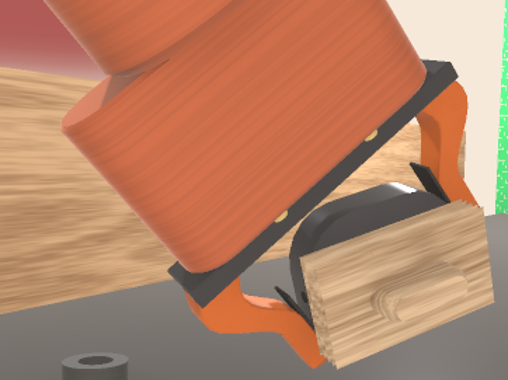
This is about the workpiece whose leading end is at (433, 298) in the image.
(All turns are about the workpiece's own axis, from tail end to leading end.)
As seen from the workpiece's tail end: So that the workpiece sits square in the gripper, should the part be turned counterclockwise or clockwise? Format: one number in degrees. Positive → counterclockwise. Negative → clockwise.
-25
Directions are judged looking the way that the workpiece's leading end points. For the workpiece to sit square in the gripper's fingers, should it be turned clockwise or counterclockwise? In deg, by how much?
Clockwise, 25°
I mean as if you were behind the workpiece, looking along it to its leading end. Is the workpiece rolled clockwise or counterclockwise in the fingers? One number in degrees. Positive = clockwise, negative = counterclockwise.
-25
